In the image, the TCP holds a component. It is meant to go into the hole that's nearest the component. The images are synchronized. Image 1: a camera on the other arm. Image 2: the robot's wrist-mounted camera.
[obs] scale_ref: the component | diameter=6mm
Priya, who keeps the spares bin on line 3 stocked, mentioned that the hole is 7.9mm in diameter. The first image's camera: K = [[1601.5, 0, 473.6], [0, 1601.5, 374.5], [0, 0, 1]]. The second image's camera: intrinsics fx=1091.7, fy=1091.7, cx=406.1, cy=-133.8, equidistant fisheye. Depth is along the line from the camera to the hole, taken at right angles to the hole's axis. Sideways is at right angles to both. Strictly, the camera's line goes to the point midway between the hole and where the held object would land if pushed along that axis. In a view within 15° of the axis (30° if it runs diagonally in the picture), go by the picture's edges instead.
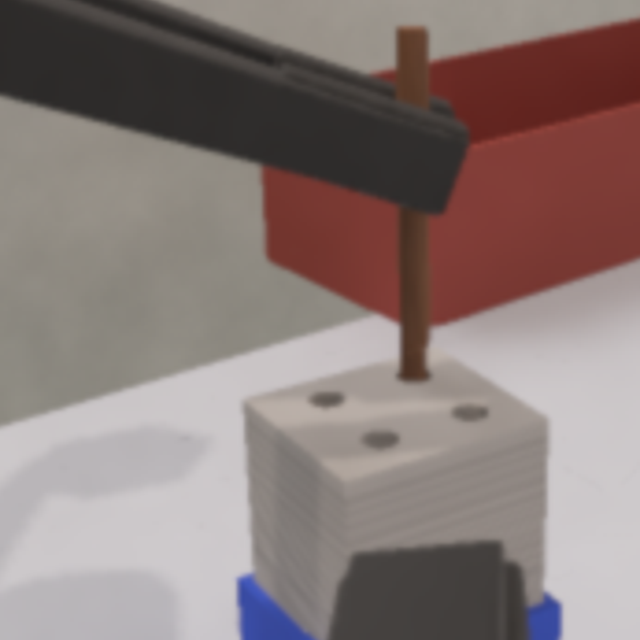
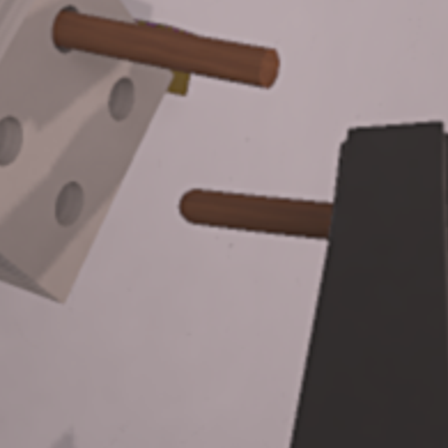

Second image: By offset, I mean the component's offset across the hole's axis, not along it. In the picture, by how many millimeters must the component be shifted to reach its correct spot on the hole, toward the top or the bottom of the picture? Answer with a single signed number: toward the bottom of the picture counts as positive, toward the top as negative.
+5.1 mm

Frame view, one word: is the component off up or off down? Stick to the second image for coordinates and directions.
up

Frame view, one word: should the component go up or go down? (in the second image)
down

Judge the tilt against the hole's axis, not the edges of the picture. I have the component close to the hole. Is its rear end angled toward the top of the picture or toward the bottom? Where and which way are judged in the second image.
Top

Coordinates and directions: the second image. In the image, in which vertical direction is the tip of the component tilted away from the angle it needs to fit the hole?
Down

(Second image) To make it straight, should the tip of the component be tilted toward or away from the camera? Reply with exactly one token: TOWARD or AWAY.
TOWARD

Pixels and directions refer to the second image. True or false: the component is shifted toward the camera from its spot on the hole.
False

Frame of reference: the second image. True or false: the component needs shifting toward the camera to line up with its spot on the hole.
True

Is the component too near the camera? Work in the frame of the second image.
No
